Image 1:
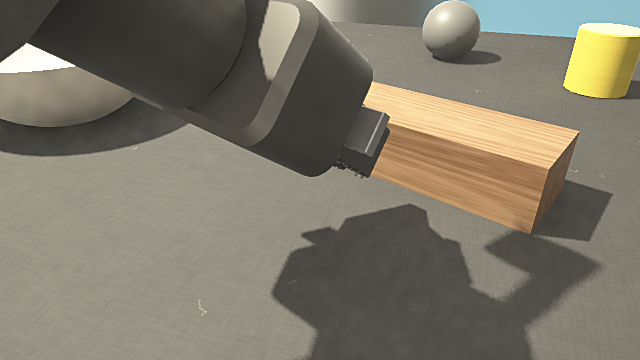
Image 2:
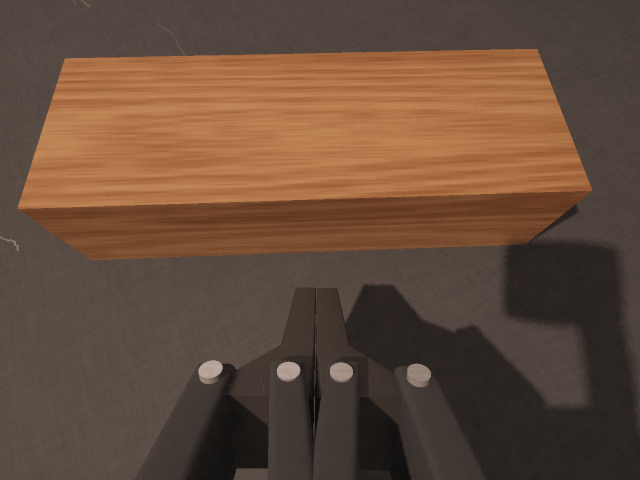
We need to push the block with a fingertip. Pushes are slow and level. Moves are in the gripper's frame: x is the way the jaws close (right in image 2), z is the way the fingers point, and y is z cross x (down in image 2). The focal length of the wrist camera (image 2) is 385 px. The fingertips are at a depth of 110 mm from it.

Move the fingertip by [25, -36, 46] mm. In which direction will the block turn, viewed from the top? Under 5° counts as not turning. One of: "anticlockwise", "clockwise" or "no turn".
anticlockwise
